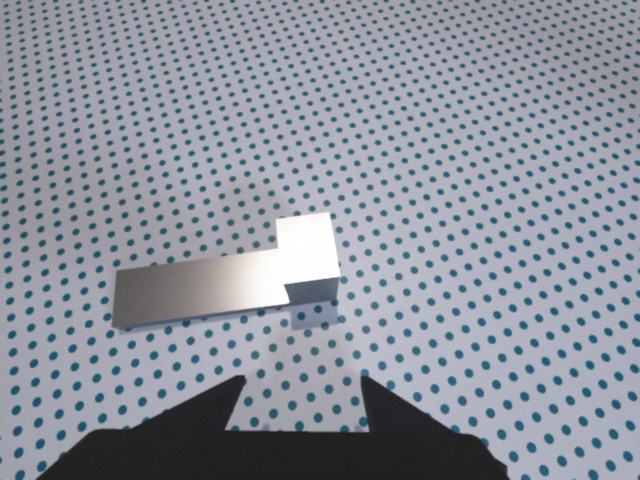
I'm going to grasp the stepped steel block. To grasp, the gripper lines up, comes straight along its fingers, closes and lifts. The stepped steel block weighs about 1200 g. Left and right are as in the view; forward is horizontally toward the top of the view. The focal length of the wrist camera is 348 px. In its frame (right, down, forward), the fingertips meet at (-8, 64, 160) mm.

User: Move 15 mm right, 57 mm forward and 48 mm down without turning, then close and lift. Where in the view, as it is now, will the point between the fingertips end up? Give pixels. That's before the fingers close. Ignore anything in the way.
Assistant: (331, 285)

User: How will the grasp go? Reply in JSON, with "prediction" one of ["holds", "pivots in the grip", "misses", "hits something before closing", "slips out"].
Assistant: {"prediction": "hits something before closing"}
